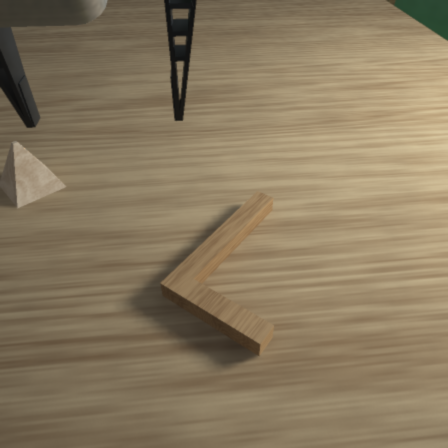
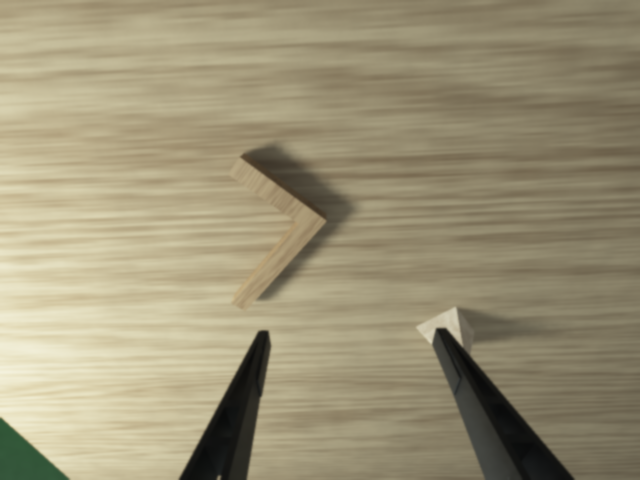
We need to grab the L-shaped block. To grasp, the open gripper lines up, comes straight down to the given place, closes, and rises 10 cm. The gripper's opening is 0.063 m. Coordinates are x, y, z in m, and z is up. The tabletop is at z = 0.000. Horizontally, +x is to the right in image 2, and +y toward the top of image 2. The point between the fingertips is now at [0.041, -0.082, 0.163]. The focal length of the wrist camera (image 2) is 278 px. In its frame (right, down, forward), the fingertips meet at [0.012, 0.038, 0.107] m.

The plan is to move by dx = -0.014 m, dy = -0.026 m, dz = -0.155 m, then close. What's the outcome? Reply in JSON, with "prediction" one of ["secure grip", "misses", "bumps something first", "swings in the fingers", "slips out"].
{"prediction": "secure grip"}
